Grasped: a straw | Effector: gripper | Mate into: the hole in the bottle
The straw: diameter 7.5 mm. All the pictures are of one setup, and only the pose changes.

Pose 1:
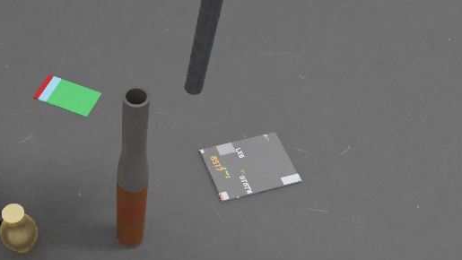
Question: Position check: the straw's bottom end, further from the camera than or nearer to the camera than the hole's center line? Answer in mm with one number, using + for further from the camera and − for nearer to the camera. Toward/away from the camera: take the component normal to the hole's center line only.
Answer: 7.4

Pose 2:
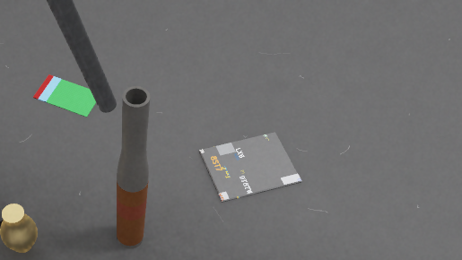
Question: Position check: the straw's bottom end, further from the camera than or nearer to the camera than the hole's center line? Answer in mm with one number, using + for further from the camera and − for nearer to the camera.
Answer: -5.7

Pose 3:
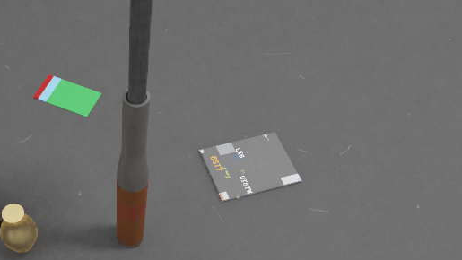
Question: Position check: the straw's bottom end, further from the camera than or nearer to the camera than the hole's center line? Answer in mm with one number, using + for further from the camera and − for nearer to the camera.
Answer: -0.5

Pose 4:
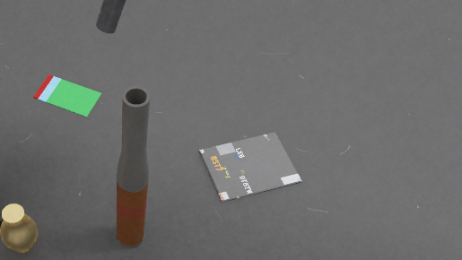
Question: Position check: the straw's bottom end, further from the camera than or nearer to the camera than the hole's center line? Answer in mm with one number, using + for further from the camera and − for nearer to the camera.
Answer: 5.3

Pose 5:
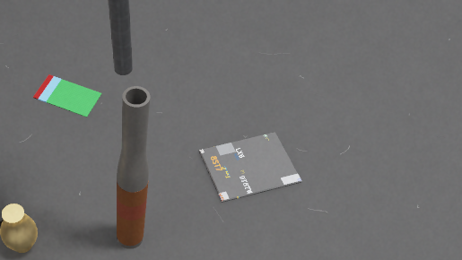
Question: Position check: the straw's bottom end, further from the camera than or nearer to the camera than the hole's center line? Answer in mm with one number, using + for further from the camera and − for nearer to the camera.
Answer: 8.8

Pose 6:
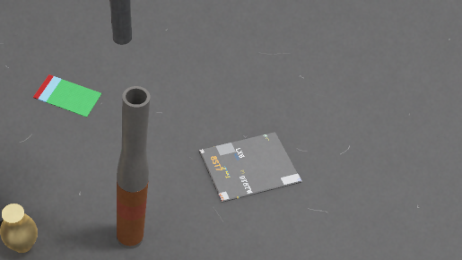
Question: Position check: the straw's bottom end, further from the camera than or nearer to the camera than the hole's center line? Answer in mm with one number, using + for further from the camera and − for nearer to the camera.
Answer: 11.4

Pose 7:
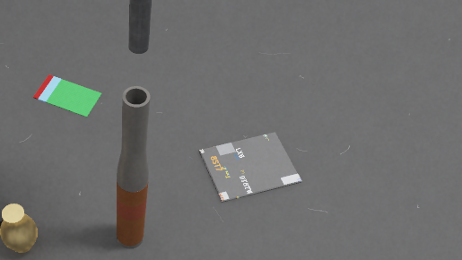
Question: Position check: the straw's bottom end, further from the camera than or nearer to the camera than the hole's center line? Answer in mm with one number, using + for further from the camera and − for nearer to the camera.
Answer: 0.0

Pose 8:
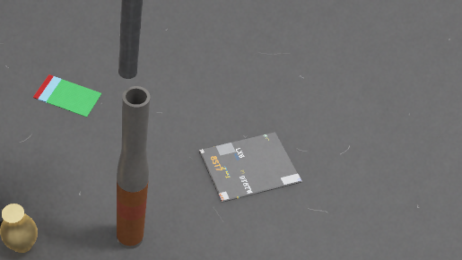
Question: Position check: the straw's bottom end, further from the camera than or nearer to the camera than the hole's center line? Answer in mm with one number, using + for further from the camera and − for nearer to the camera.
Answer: 6.1
